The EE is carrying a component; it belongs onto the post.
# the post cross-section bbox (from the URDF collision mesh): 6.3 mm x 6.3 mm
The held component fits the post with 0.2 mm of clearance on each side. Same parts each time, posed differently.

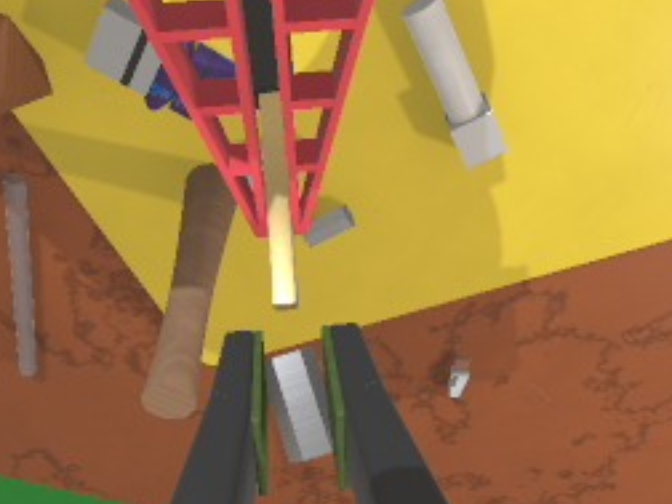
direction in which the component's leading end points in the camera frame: [-0.30, -0.95, 0.10]

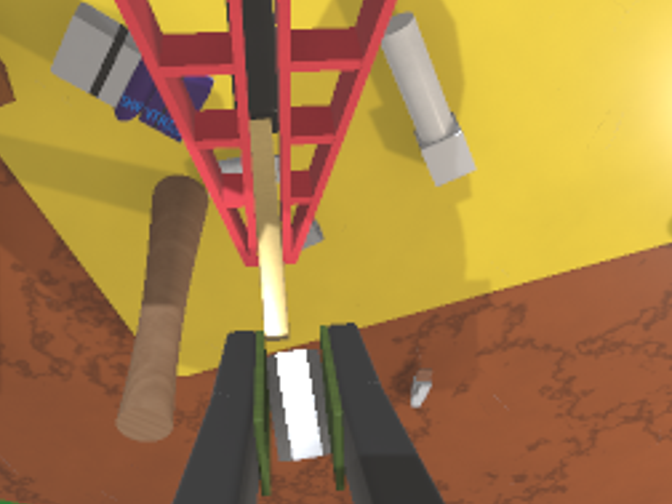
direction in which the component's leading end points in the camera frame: [-0.16, -0.97, 0.16]
